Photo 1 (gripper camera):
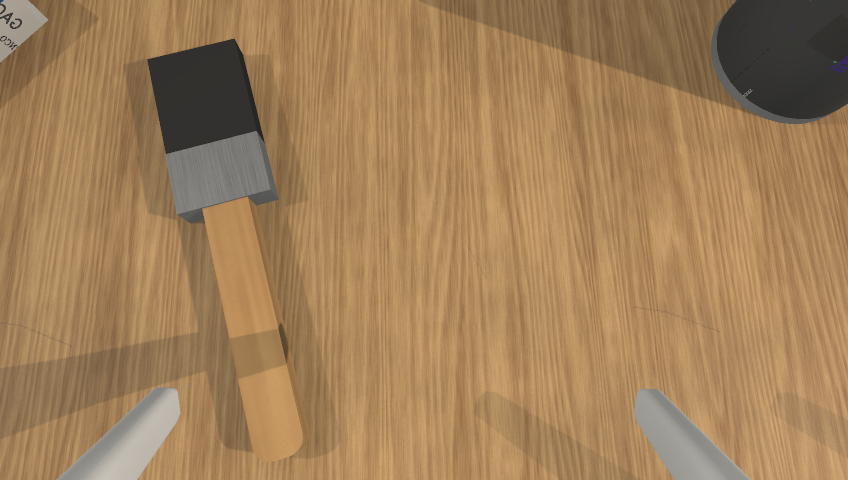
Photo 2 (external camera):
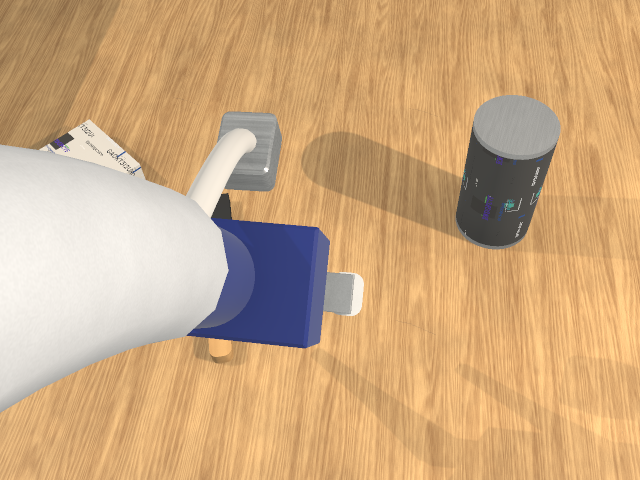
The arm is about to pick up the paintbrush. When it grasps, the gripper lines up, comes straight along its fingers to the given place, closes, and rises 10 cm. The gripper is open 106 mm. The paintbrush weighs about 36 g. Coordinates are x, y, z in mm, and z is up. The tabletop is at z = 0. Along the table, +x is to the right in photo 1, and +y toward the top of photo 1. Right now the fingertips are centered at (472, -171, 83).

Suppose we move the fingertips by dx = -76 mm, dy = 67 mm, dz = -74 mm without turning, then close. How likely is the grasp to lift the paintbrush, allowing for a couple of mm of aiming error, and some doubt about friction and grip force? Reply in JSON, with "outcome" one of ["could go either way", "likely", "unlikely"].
{"outcome": "could go either way"}

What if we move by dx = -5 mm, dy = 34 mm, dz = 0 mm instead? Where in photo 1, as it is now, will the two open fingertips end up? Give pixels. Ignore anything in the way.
(172, 258) and (601, 262)

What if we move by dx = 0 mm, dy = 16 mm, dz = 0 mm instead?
(186, 332) and (629, 335)

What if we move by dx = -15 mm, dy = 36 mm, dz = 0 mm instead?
(133, 249) and (561, 253)
